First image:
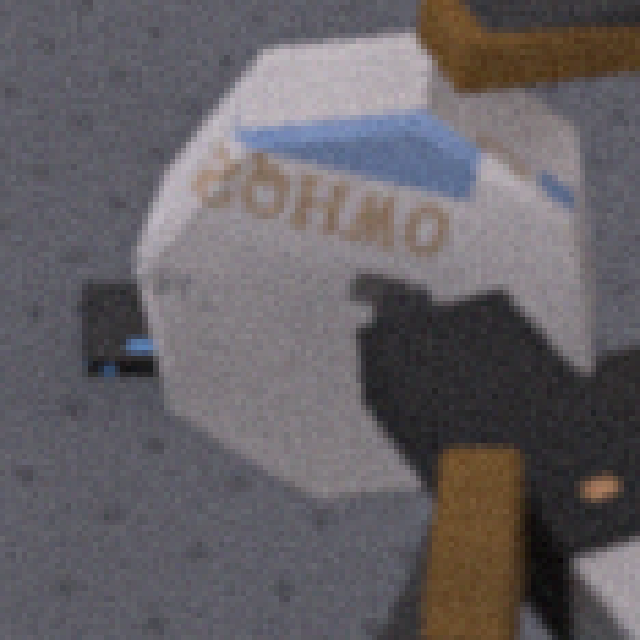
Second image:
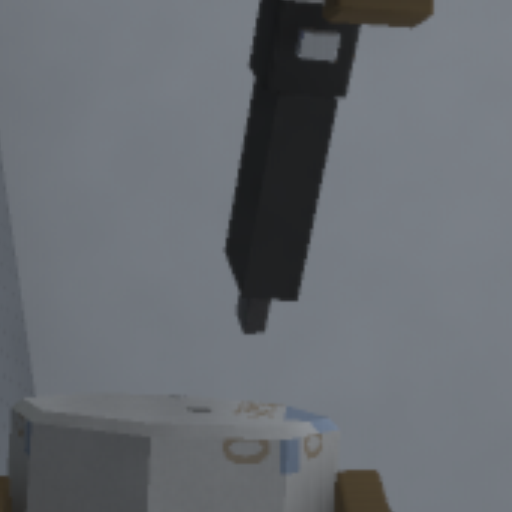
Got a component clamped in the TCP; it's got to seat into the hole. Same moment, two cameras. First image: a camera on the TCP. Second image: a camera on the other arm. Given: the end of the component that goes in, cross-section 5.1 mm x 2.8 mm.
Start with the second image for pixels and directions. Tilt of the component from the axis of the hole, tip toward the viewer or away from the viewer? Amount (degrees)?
27 degrees away
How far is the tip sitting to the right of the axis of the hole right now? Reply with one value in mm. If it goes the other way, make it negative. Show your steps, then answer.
Tip at (250, 323), hole at (198, 409)
Gap along the axis ≈ 10.3 mm
Pushed straight in, it lands at (246, 414)
Its miss has a component of 48.2 px to the right
Scale that way ≈ 8.71 px/mm
Offset = 48.2 / 8.71 = 5.5 mm
Answer: 5.5
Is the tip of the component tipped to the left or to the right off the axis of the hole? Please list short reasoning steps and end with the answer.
Tip at (250, 323)
30 mm back along its center line: (297, 76)
If it were straight, that would be at (262, 66)
The difference has a component of 31.4 px to the right
At about 9.01 px/mm, that's 31.4 / 9.01 = 3.5 mm
Its back end leans asin(3.5 / 30) = 7° that way, so its tip points to the left
Answer: Left
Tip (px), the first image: (399, 305)
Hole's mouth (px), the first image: (381, 292)
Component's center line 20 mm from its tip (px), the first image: (510, 438)
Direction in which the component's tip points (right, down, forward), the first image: [-0.46, -0.32, 0.83]
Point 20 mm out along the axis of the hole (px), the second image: (206, 237)
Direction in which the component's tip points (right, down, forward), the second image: [-0.13, 0.92, 0.37]
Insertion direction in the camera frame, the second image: [-0.05, 0.99, -0.09]
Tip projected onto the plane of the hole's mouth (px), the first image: (411, 236)
